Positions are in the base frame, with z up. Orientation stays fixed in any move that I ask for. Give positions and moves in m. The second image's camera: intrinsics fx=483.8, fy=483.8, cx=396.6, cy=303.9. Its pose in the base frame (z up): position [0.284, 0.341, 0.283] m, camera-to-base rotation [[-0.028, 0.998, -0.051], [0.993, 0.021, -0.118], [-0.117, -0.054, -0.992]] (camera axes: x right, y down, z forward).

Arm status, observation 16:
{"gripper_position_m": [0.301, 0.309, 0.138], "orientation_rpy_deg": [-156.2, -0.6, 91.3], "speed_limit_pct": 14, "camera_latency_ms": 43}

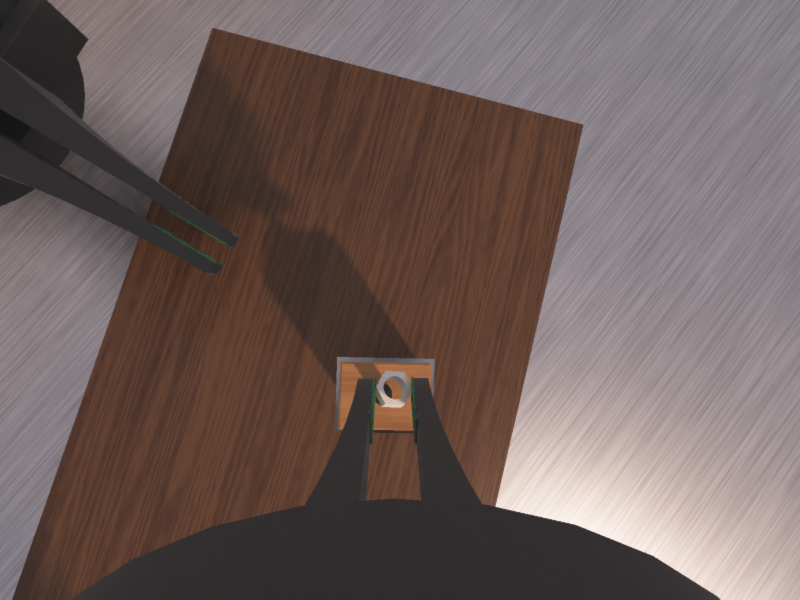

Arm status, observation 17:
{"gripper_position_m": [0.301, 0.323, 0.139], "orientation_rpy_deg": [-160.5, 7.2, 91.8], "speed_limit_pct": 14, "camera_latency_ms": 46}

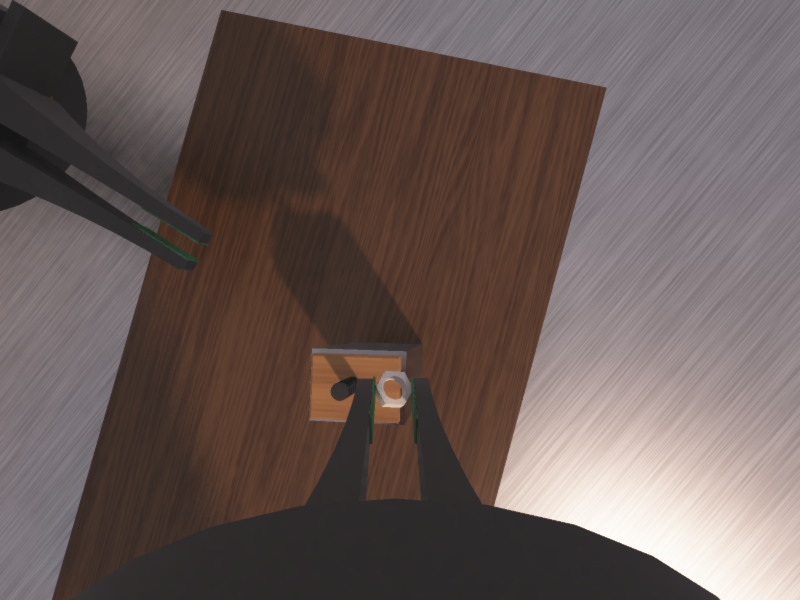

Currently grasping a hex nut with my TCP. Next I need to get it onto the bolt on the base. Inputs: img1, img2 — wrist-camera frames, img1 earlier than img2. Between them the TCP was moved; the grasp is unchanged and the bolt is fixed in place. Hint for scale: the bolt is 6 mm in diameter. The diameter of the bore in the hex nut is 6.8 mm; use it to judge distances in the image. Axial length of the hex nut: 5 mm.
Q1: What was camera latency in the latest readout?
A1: 46 ms

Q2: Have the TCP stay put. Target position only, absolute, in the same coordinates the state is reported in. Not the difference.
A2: [0.301, 0.323, 0.139]
